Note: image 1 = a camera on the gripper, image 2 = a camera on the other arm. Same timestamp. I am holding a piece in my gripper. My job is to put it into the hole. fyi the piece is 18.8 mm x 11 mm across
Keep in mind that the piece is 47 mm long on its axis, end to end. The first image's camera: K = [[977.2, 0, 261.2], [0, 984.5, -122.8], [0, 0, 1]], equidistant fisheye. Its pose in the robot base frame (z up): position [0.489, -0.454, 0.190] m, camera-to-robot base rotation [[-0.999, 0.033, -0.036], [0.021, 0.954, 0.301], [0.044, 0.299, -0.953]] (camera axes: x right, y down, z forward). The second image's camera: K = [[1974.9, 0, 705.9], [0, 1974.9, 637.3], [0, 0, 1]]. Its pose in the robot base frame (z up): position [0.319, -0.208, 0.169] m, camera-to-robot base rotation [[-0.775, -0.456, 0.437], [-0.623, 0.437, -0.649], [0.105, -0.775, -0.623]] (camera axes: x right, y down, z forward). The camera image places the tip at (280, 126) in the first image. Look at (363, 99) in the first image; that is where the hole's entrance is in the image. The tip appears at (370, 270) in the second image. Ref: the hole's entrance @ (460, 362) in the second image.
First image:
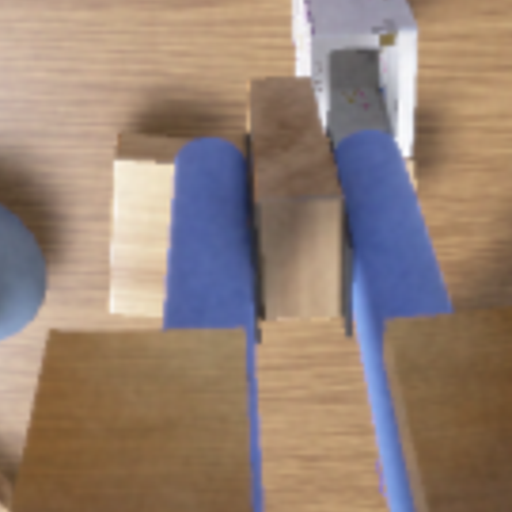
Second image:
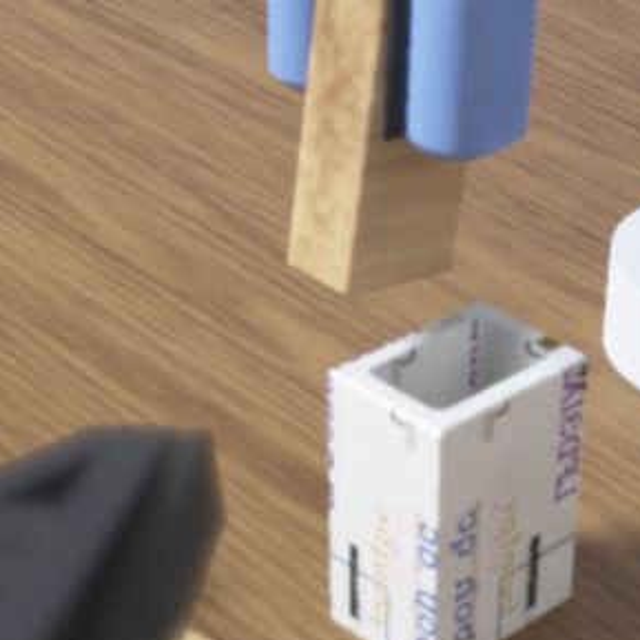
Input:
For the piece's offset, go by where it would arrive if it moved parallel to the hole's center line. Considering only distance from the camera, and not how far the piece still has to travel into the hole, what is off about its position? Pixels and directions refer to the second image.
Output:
It is too far from the camera
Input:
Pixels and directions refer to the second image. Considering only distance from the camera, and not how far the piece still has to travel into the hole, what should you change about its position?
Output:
Move it closer to the camera
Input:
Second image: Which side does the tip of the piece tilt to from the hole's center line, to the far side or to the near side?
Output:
near side
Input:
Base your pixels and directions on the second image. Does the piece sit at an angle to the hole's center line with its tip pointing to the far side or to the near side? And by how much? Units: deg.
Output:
near side, 7 deg
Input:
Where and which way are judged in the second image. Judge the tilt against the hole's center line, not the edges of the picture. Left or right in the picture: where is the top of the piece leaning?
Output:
Right
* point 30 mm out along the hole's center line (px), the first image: (389, 196)
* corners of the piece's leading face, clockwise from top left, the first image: (250, 80), (307, 77), (309, 171), (254, 173)
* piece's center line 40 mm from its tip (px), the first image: (297, 236)
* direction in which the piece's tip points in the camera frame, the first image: [-0.04, -0.13, 0.99]
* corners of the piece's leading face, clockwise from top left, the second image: (291, 267), (392, 245), (446, 273), (346, 297)
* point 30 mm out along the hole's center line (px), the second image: (468, 139)
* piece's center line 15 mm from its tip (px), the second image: (385, 156)
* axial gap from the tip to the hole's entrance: 7 mm
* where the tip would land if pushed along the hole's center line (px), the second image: (370, 317)
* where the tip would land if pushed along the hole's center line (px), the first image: (278, 106)
